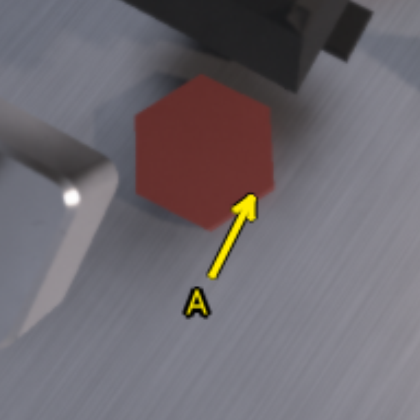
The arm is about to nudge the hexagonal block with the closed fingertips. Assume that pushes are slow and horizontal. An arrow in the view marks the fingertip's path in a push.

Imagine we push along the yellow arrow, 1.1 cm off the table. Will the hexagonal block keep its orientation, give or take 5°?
No
